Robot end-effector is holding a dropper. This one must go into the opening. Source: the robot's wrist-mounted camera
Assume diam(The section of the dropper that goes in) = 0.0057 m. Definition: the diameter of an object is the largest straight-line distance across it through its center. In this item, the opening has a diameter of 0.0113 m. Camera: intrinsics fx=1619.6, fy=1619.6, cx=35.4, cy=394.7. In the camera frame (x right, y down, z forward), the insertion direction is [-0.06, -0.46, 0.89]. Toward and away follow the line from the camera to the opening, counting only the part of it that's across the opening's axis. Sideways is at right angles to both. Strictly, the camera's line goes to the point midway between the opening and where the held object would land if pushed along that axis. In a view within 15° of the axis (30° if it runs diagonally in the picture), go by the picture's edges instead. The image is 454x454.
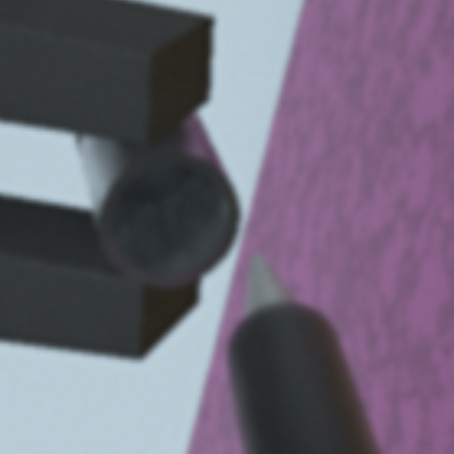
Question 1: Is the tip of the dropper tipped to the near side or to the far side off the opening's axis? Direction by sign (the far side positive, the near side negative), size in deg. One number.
5.8
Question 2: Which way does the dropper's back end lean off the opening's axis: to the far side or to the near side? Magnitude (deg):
5.8° to the near side
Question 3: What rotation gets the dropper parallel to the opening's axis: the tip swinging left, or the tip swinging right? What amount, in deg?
3.5° left
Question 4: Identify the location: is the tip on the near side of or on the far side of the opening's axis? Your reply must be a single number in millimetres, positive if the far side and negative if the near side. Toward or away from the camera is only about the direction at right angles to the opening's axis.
-3.3
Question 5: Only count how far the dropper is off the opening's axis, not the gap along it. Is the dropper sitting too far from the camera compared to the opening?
No
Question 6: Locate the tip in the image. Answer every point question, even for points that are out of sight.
x=257, y=260
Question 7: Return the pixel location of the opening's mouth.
x=169, y=221
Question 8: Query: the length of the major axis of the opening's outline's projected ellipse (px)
118
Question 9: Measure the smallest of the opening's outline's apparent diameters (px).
108
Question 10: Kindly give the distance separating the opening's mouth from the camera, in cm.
15.8 cm
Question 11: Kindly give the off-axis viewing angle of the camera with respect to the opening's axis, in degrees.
22.7
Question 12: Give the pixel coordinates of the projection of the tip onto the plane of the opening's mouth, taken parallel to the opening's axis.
x=214, y=167
